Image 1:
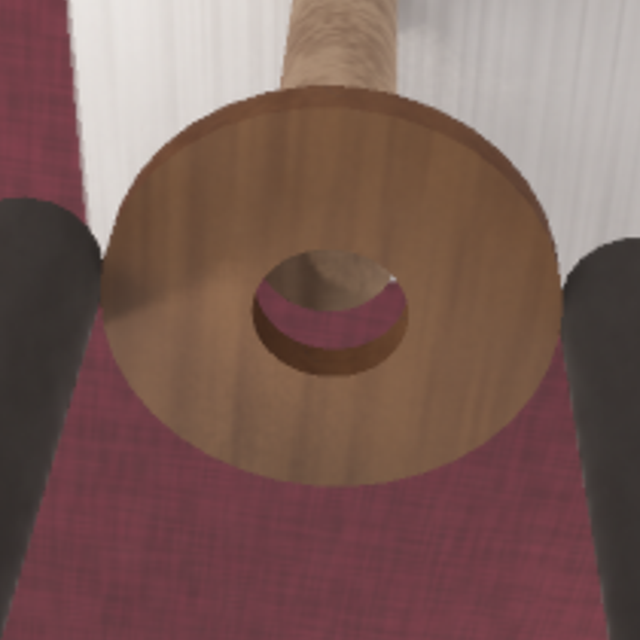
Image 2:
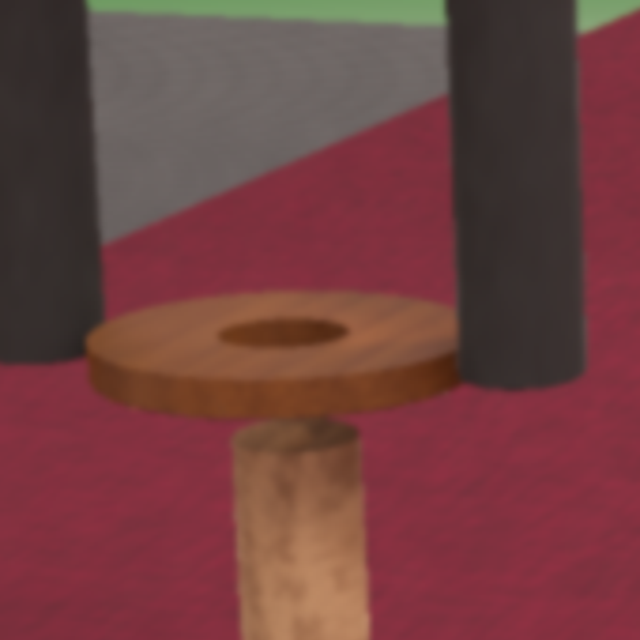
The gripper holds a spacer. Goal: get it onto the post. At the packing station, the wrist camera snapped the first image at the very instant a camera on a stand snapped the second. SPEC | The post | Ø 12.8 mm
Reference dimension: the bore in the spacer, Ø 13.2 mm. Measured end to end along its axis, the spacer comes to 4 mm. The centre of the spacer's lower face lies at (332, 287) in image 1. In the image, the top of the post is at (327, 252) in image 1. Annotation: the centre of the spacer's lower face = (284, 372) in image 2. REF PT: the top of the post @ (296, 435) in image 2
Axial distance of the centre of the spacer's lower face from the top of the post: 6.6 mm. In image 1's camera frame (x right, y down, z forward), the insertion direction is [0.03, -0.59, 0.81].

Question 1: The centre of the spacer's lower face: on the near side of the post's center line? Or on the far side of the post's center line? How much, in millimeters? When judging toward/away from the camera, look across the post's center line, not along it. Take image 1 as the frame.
Near side, 0.6 mm
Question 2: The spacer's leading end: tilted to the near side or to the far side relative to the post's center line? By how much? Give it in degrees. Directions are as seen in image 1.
Near side, 2°
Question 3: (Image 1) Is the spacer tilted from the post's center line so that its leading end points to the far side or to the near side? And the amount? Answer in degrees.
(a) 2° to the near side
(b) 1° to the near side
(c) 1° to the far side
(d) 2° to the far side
a
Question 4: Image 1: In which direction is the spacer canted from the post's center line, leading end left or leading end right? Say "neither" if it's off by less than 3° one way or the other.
neither
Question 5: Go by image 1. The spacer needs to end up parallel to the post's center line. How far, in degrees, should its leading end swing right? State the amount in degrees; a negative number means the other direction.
0
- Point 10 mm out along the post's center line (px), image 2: (291, 338)
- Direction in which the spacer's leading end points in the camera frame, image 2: [0.01, 0.98, 0.19]
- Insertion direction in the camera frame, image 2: [0.02, 0.98, 0.21]
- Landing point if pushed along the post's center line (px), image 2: (287, 436)
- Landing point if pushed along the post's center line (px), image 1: (334, 247)
